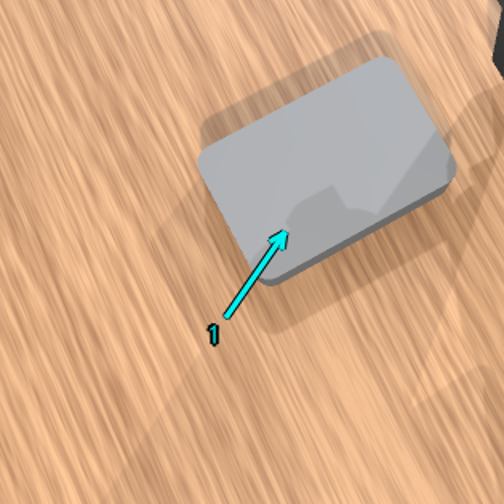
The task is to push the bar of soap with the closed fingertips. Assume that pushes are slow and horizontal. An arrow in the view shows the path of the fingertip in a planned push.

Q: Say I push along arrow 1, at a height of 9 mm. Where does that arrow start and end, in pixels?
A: From (226, 316) to (283, 233)

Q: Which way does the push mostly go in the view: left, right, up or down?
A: up

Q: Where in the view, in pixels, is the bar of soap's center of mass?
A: (326, 171)

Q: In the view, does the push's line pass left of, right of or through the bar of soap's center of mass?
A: Through it

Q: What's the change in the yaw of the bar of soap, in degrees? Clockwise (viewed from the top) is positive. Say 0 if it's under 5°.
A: 0
